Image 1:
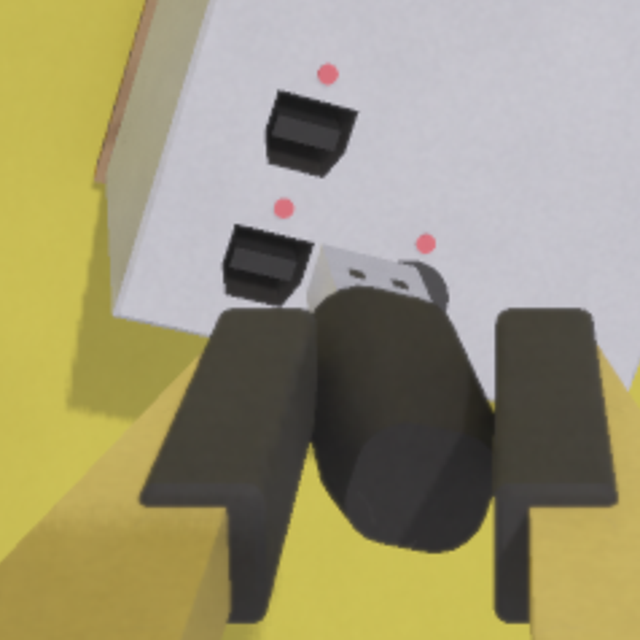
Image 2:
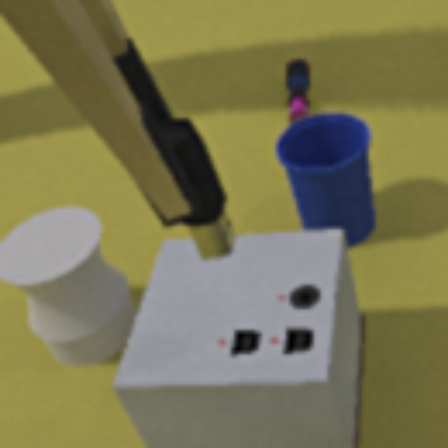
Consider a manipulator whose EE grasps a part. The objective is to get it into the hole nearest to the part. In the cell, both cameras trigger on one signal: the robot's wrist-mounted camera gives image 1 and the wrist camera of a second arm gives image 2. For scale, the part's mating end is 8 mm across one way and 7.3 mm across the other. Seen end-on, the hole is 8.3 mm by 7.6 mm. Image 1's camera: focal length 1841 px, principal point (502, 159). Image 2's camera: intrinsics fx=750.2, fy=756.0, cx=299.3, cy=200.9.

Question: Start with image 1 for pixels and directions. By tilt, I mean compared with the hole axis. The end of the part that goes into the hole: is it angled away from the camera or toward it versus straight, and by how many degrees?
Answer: Away from the camera, 3°

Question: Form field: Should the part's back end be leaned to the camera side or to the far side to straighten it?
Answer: The back end should be leaned 3° to the far side.

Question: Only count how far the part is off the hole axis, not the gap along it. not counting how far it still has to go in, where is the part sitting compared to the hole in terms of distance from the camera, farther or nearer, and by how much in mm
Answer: farther, 1.6 mm
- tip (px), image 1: (355, 295)
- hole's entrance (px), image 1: (307, 135)
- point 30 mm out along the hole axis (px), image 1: (349, 254)
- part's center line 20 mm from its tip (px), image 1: (390, 397)
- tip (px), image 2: (220, 247)
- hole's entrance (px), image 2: (246, 342)
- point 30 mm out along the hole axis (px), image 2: (217, 261)
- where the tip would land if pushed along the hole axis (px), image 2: (252, 340)
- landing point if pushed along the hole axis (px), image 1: (306, 152)
